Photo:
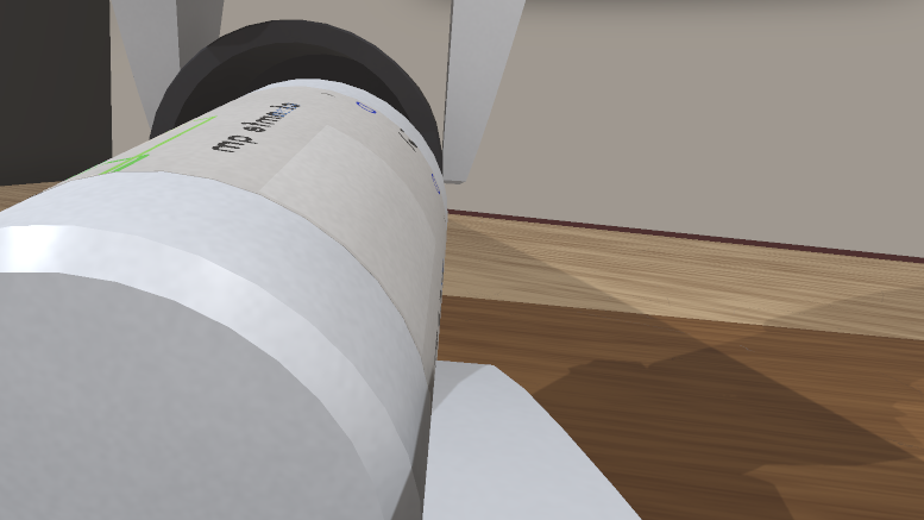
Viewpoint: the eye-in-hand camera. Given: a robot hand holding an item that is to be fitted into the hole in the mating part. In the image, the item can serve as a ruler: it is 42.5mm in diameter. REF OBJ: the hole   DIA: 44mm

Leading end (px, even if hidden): (320, 206)
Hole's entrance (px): (294, 173)
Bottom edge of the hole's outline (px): (298, 295)
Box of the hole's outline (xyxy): [169, 42, 421, 295]
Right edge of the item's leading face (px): (435, 208)
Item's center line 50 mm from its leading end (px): (195, 391)
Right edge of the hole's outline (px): (421, 173)
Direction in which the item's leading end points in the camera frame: [0.07, -0.32, 0.94]
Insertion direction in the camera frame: [0.02, -0.16, 0.99]

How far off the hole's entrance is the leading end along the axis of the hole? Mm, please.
Unclear from nearly end-on: about 0 to 8 mm. A side view would help.
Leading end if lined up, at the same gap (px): (287, 176)
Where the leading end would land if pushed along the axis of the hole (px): (325, 201)
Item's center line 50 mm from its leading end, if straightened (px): (214, 305)

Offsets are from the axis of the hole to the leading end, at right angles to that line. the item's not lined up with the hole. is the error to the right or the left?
to the right

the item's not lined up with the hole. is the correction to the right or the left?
to the left

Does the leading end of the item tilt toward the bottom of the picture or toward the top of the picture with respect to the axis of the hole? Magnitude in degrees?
Up, 10°

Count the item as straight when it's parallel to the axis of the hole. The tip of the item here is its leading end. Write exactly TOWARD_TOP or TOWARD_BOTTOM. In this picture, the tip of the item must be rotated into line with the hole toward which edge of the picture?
TOWARD_BOTTOM

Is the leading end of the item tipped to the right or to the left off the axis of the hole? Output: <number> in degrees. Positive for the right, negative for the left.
3

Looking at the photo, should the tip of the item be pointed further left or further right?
It should be pointed further left.

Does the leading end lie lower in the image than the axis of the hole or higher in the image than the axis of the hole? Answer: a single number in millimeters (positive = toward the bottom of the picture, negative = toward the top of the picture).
5.0
